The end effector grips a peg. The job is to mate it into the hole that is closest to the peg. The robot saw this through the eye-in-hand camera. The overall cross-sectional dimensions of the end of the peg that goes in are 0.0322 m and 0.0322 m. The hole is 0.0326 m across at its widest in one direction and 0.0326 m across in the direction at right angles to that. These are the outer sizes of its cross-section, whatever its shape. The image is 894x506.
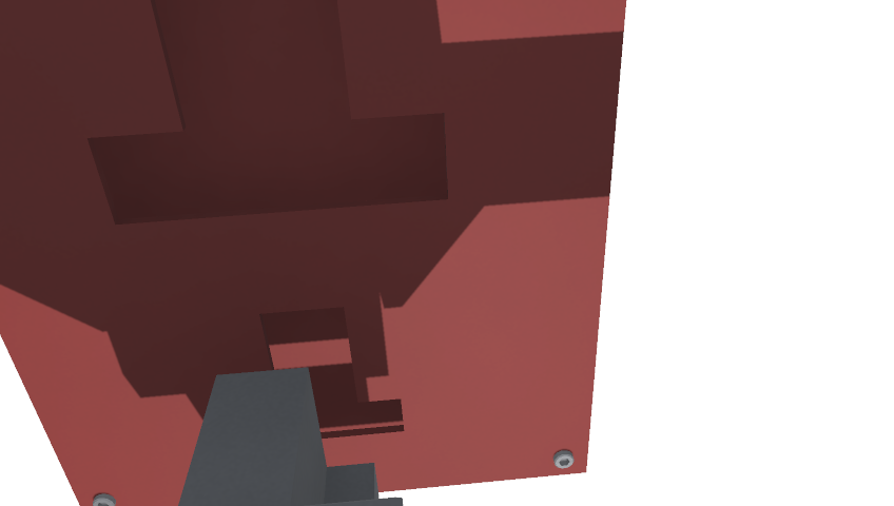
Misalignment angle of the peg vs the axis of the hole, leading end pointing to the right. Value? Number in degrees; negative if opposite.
0.1

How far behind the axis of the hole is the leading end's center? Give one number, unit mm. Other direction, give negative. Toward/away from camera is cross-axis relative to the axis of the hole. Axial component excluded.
1.6

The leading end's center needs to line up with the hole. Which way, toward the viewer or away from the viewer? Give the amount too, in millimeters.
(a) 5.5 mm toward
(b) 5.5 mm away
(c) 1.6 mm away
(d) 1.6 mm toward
d
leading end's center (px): (278, 441)
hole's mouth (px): (314, 378)
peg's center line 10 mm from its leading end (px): (271, 486)
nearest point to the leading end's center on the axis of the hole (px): (307, 437)
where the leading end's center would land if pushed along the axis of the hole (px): (288, 382)
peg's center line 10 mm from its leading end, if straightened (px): (271, 486)
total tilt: 0.2°
